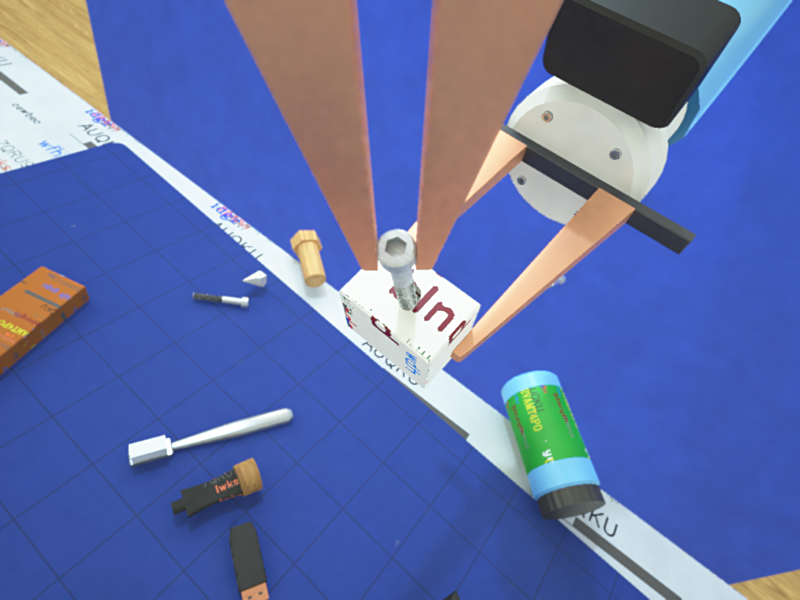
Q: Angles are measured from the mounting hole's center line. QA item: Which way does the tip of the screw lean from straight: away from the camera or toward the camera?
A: The tip leans 10° away from the camera.

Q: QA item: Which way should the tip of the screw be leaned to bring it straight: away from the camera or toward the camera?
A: The tip should be leaned 10° toward the camera.

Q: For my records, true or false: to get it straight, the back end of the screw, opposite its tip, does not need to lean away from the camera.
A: False

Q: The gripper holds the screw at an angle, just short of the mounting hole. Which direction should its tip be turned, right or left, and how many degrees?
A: Left, 4 degrees

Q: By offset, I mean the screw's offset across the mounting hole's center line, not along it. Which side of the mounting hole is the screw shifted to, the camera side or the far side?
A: The camera side, 3.5 mm.

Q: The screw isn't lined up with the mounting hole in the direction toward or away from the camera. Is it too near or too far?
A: Too near

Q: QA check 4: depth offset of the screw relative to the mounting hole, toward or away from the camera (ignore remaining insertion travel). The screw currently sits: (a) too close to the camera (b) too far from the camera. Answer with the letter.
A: a
